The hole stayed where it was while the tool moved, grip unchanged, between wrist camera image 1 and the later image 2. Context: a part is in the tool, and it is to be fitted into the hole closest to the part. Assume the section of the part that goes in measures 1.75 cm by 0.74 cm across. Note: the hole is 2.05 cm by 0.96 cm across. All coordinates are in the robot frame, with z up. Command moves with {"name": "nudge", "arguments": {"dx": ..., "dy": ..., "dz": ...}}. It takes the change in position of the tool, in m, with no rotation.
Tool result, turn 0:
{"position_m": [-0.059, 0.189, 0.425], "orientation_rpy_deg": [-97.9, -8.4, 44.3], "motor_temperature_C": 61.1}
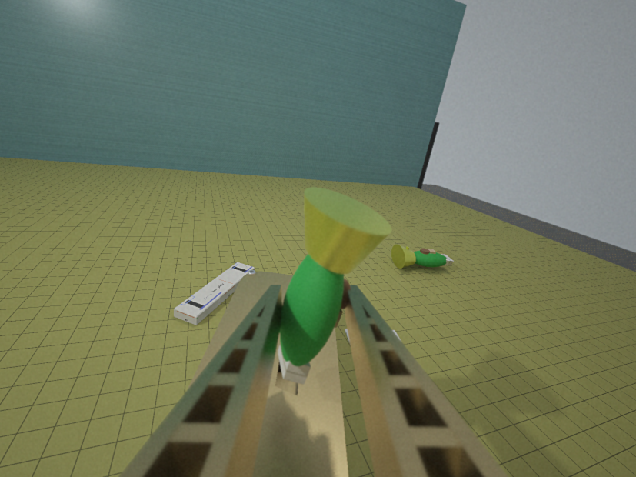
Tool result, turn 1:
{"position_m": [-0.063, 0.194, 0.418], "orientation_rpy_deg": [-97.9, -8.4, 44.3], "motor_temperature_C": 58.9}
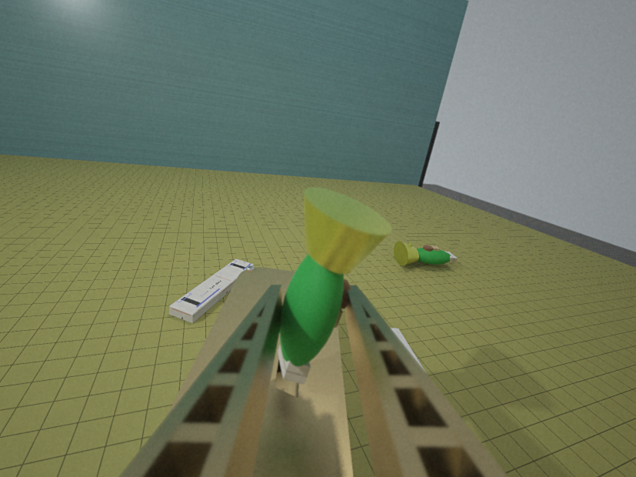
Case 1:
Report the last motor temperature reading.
58.9 C
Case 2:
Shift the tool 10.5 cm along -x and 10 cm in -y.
{"name": "nudge", "arguments": {"dx": -0.105, "dy": -0.100, "dz": 0.000}}
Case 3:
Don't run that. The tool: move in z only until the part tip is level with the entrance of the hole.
{"name": "nudge", "arguments": {"dx": 0.000, "dy": 0.000, "dz": -0.010}}
